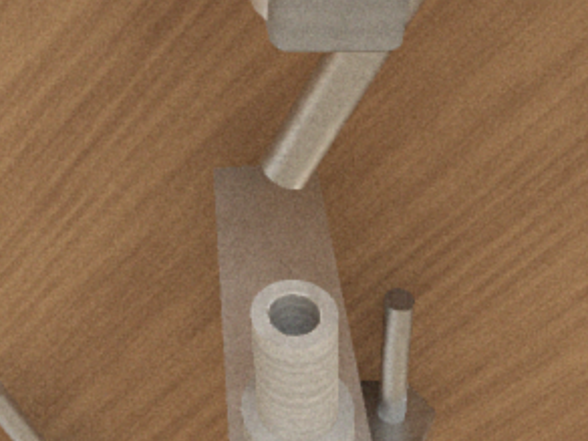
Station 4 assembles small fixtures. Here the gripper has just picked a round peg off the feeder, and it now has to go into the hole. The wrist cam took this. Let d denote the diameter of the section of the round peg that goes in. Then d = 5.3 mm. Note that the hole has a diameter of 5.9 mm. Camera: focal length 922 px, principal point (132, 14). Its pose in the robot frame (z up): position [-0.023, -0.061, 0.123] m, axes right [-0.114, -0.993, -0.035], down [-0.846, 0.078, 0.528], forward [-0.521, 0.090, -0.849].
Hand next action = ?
Tilt the round peg's tail end 27° to the left, pivoting on its tip. Move the round peg 0.5 mm to the right and 1.6 mm away from the viewer. Then guide it straight in.
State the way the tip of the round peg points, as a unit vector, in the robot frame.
[-0.89, 0.45, -0.02]
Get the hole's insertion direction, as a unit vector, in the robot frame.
[-1.00, 0.00, 0.00]
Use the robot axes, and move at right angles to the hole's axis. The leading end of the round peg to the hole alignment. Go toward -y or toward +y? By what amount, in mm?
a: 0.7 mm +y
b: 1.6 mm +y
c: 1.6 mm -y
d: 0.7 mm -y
d
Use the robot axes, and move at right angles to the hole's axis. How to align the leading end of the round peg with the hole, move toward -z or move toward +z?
-z
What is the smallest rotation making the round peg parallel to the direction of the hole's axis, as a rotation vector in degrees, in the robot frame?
[0, 1, 27]
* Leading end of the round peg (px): (283, 169)
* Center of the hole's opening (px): (294, 313)
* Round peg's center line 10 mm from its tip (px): (329, 96)
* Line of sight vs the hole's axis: 40°
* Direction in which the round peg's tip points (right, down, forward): [-0.34, 0.78, 0.53]
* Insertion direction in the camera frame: [0.11, 0.85, 0.52]
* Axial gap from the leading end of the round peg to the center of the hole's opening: 23.2 mm
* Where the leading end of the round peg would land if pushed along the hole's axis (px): (289, 324)
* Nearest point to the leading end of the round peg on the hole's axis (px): (288, 159)
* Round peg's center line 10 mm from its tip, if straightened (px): (280, 89)
